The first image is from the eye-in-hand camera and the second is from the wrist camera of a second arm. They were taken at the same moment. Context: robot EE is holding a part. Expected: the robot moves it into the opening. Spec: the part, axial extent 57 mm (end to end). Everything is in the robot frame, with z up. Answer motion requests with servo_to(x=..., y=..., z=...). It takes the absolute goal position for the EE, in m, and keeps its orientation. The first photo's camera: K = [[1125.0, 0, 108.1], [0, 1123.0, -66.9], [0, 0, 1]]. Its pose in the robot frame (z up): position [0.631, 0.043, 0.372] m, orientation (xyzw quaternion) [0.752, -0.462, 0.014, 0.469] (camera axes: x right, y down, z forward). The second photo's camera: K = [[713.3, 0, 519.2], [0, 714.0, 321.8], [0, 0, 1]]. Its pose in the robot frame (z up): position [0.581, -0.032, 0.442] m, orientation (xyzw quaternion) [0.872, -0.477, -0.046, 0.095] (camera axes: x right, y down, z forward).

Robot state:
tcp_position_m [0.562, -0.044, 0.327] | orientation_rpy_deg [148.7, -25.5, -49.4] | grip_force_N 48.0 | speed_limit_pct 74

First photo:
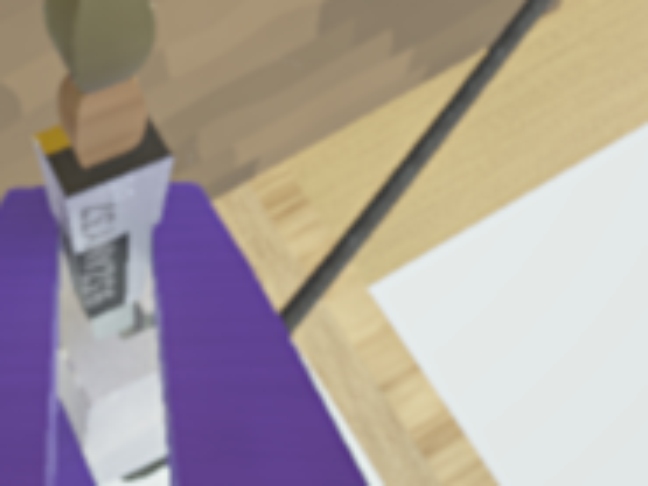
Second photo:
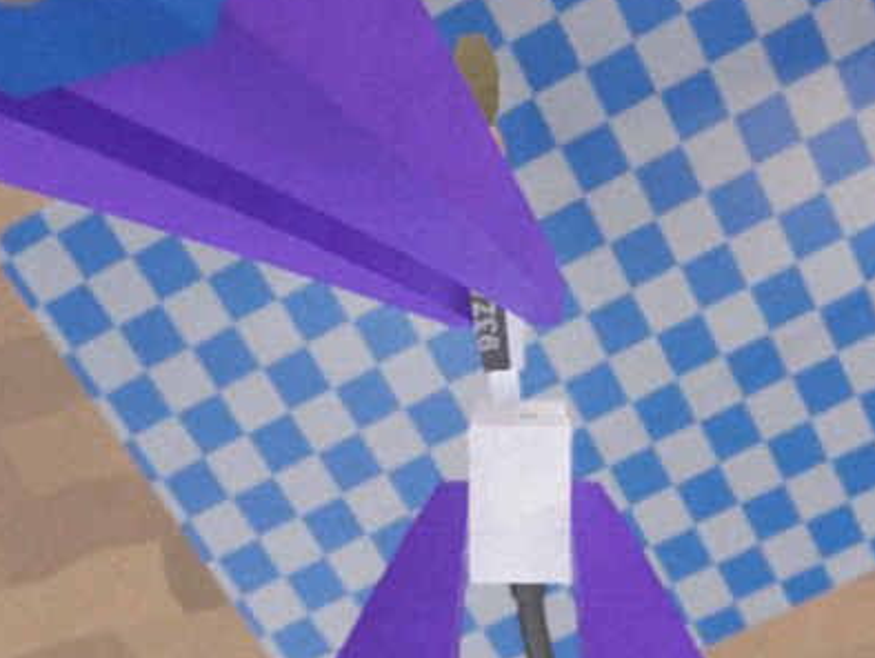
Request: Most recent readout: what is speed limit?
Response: 74%
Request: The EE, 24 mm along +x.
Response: servo_to(x=0.586, y=-0.044, z=0.327)
